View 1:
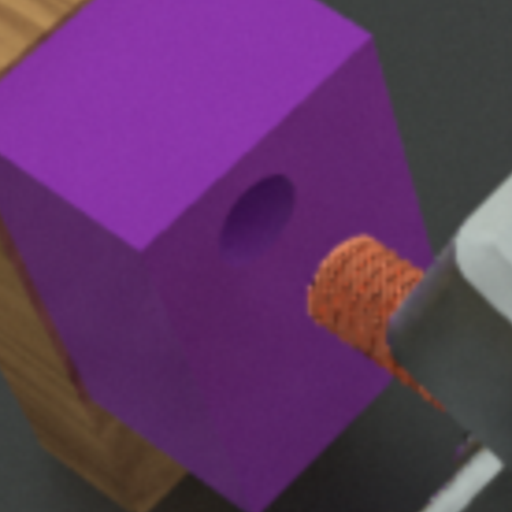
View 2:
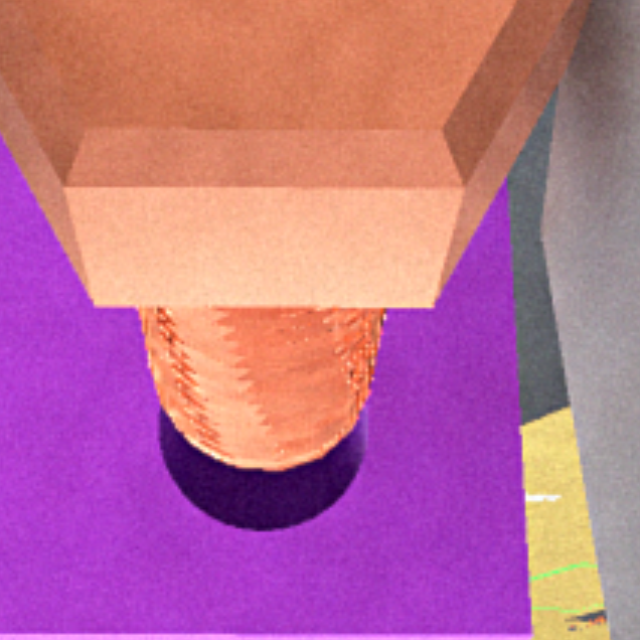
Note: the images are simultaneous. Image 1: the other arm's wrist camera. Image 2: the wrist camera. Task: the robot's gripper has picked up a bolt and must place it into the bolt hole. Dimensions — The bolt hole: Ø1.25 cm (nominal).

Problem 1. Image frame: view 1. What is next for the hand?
It's lined up and straight, so slide it straight in.
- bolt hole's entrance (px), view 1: (257, 220)
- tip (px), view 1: (341, 277)
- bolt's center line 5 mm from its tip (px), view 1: (372, 299)
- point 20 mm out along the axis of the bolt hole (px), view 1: (382, 305)
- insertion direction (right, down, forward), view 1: [-0.80, -0.49, 0.34]
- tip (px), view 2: (263, 360)
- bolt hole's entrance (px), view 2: (263, 424)
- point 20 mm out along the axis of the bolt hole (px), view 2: (263, 326)
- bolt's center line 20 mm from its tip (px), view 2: (263, 235)
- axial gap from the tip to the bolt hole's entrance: 13.5 mm
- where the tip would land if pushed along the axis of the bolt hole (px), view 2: (263, 422)
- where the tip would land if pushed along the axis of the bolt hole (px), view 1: (257, 220)
